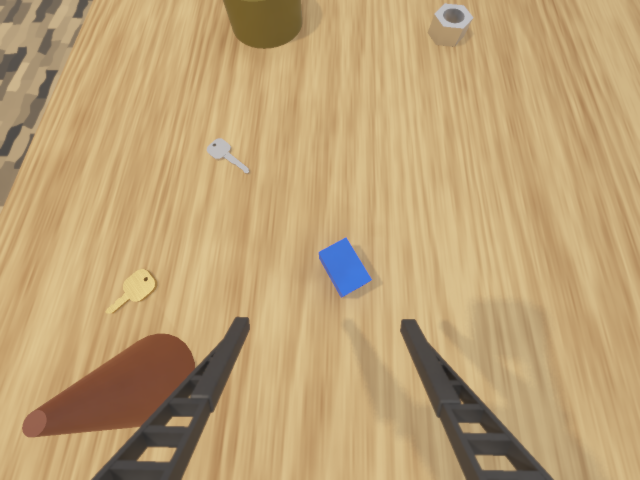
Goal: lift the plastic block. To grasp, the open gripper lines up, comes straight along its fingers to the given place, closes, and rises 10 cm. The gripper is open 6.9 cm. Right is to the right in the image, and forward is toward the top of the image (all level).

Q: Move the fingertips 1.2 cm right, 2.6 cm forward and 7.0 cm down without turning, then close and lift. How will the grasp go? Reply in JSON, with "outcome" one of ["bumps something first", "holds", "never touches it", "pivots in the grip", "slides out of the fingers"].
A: {"outcome": "never touches it"}
